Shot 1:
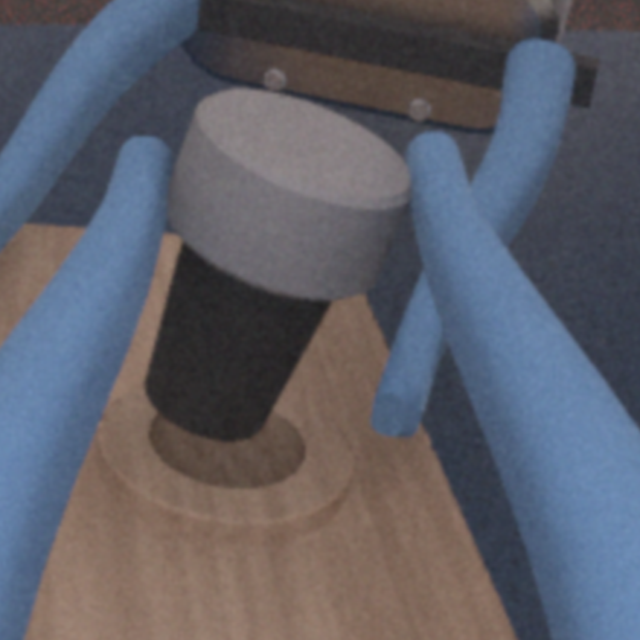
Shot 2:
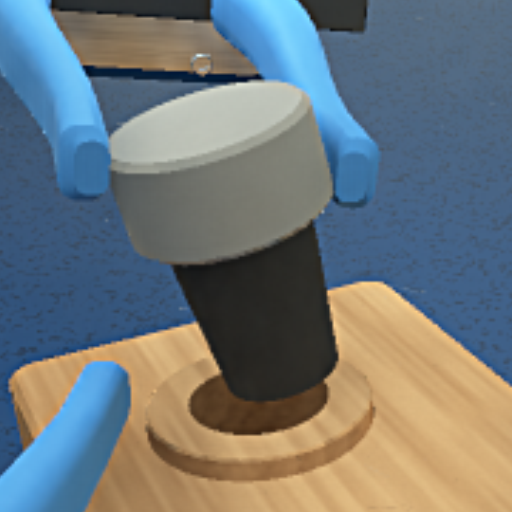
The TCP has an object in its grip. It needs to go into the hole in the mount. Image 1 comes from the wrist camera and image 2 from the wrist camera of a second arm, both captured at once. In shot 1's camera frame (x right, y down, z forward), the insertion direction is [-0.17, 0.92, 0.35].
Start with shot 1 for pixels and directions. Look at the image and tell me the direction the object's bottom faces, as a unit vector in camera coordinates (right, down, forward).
[-0.35, 0.87, 0.33]
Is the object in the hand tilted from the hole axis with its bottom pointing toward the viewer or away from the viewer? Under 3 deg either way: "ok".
ok
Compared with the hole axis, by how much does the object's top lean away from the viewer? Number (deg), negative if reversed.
0
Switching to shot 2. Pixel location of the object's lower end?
(282, 369)
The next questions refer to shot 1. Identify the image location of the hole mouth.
(227, 439)
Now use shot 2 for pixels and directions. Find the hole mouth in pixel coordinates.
(259, 397)
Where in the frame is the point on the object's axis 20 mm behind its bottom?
(245, 253)
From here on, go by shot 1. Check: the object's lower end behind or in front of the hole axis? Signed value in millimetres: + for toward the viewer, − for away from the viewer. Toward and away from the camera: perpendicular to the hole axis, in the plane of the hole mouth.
-1
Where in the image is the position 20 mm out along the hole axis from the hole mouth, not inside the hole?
(250, 312)
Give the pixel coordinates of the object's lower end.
(205, 400)
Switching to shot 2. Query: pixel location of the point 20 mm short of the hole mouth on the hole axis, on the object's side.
(246, 279)
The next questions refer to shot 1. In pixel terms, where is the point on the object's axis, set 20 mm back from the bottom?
(254, 277)
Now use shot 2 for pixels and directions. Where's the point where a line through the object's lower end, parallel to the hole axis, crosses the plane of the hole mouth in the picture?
(285, 397)
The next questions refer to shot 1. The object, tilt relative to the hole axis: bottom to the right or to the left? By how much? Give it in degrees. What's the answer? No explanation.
11 deg left
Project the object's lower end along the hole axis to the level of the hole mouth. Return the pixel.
(200, 430)
